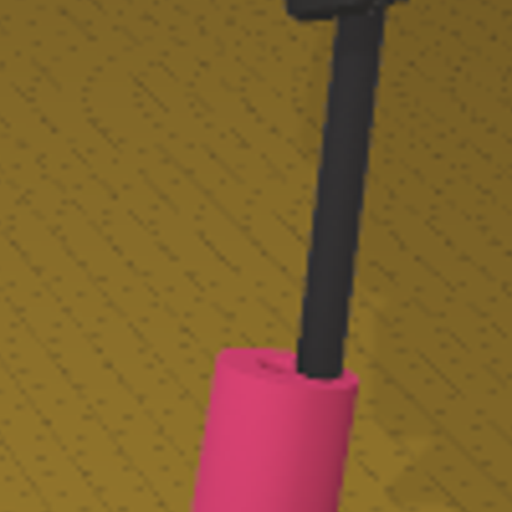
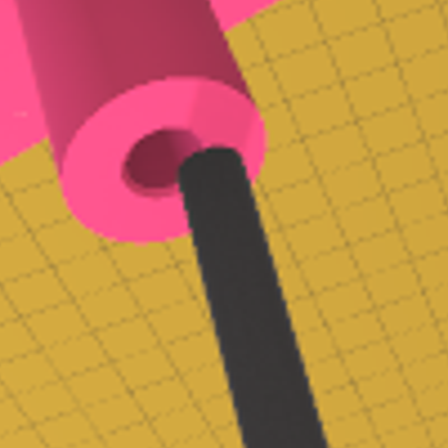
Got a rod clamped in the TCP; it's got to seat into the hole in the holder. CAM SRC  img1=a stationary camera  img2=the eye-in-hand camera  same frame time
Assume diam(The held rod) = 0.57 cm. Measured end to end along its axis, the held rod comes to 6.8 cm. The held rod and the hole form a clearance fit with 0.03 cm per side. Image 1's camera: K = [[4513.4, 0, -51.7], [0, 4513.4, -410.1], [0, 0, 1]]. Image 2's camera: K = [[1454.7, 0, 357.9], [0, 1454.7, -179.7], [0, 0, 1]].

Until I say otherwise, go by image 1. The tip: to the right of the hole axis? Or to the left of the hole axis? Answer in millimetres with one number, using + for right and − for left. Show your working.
Tip at (318, 370), hole at (288, 368)
Gap along the axis ≈ 0.6 mm
Pushed straight in, it lands at (317, 375)
Its miss has a component of 30.2 px right
Scale that way ≈ 8.53 px/mm
Offset = 30.2 / 8.53 = 3.5 mm
Answer: 3.5
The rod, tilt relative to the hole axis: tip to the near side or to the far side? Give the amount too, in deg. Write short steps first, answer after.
If it were straight, the rod would be seen about 77° from end-on
It's seen about 69° from end-on
Its tail end leans 77 - 69 = 8° to the near side, so its tip points to the far side
Answer: far side, 8°
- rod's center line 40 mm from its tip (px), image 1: (357, 47)
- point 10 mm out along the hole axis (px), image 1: (302, 285)
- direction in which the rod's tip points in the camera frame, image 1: [-0.10, 0.97, 0.21]
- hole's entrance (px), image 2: (166, 162)
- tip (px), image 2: (210, 169)
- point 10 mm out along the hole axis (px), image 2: (196, 248)
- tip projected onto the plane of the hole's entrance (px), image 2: (208, 165)
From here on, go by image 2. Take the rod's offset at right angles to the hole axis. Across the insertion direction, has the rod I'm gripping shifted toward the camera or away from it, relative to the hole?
It has shifted away from the camera.
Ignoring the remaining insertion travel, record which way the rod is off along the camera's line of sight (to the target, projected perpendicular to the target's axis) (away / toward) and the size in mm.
Away, 2.0 mm
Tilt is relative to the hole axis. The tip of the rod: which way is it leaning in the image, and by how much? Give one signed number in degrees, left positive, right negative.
-4°
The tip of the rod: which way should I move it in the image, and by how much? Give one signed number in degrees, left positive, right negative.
4°
